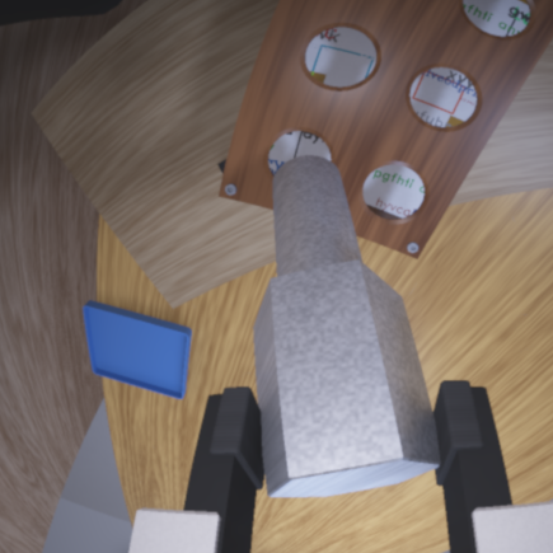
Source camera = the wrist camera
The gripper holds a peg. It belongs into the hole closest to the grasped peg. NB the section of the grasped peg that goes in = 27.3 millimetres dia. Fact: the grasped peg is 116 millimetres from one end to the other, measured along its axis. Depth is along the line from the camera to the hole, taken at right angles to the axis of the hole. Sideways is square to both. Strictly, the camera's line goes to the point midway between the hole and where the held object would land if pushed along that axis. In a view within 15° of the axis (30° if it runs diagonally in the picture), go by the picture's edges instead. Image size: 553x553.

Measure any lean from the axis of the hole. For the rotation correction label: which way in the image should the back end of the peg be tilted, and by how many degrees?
Left, 20°
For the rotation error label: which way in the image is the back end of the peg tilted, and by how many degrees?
Right, 20°
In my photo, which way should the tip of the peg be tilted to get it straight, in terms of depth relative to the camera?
Away from the camera
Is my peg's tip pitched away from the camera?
No.
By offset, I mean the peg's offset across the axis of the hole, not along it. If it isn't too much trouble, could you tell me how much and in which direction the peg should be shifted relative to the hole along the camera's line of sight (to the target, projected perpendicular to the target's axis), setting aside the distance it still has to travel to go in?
2 mm toward the camera
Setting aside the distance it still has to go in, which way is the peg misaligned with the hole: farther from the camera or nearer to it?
Farther
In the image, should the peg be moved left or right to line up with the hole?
Left
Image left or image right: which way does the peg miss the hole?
Image right
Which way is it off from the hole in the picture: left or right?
Right
